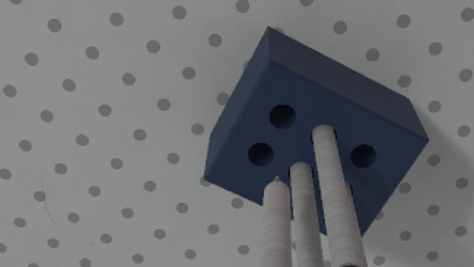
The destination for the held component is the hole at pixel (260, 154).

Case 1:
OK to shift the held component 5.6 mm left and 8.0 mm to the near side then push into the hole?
No. That move goes the wrong way. Tilt the held component's back end 7 degrees to the far side, pivoting on its leading end. Shift the held component 5.6 mm left and 8.0 mm to the far side. Then push it straight in.
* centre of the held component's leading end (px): (277, 177)
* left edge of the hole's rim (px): (247, 154)
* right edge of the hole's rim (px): (274, 154)
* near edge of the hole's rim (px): (260, 142)
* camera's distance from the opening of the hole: 27.4 cm
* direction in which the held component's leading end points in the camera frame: [0.03, -0.36, 0.93]
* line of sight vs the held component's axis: 20 degrees
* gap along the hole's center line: 35.0 mm
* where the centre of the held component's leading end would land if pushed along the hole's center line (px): (275, 135)
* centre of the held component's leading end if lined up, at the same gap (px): (260, 199)
